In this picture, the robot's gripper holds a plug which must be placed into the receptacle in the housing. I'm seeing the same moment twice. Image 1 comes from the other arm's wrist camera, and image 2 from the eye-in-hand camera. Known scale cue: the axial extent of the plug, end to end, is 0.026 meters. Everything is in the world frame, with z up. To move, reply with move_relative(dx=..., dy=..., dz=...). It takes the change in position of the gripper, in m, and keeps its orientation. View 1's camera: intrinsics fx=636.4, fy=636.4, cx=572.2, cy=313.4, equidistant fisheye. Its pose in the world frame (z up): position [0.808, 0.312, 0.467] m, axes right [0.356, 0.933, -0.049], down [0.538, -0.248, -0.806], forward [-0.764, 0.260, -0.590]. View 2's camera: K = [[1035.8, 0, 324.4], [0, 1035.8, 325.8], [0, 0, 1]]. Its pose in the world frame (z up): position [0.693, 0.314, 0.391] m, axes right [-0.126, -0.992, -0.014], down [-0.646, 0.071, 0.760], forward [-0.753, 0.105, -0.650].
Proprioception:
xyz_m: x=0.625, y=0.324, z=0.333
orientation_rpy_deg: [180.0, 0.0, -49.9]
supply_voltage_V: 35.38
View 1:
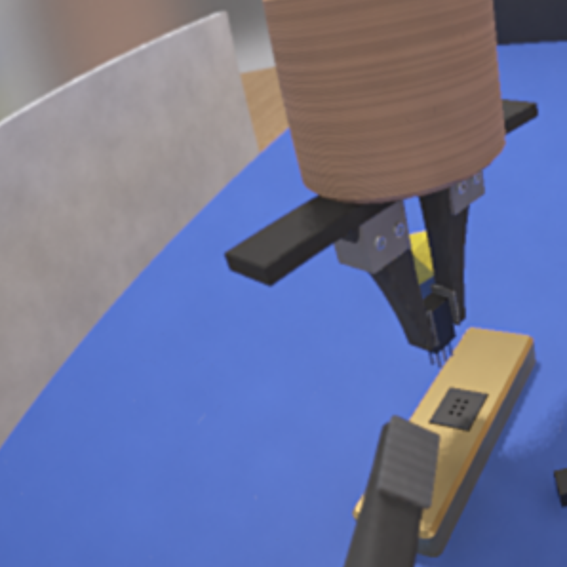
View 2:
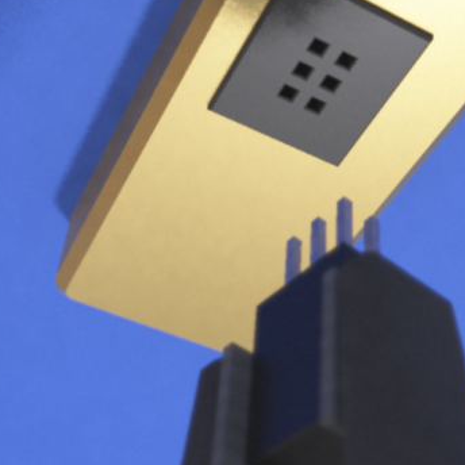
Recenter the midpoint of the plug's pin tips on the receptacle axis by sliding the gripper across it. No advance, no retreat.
move_relative(dx=-0.001, dy=0.002, dz=0.000)
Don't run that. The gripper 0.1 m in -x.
move_relative(dx=-0.100, dy=0.000, dz=0.000)
